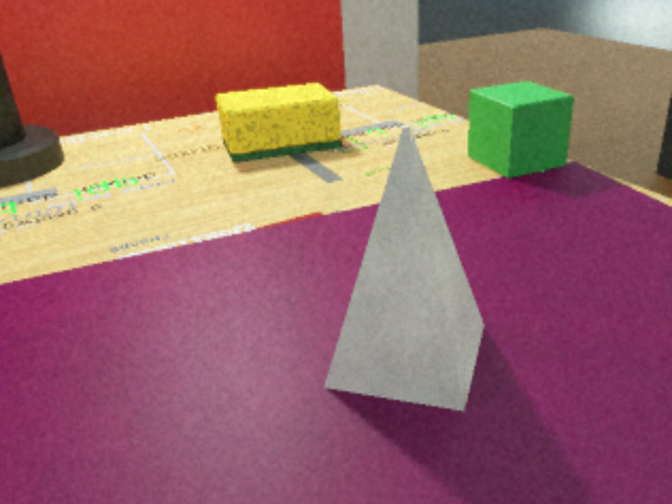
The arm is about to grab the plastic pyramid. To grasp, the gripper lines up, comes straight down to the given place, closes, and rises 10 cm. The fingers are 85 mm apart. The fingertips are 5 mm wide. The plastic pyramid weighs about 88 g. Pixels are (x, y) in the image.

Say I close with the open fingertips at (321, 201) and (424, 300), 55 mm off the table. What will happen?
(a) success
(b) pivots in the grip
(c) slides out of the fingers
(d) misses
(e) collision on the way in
c
